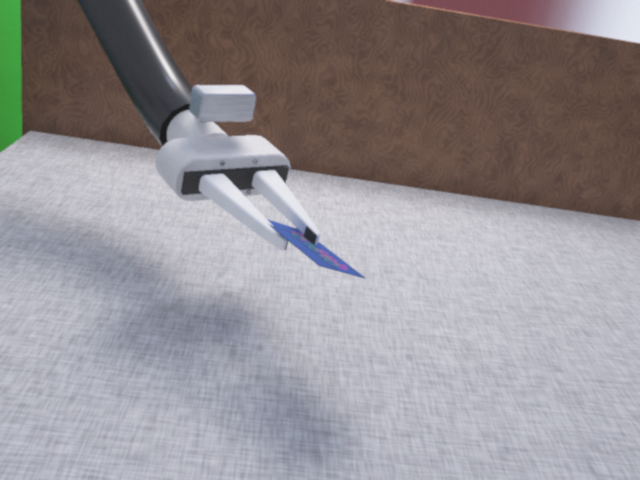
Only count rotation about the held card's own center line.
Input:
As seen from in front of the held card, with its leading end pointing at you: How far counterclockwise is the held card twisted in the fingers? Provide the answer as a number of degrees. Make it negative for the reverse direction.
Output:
-21
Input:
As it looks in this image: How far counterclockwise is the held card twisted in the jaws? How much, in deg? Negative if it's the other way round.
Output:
-21
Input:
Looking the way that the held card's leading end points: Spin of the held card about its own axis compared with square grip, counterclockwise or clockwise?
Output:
counterclockwise
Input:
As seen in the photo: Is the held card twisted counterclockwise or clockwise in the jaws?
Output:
clockwise
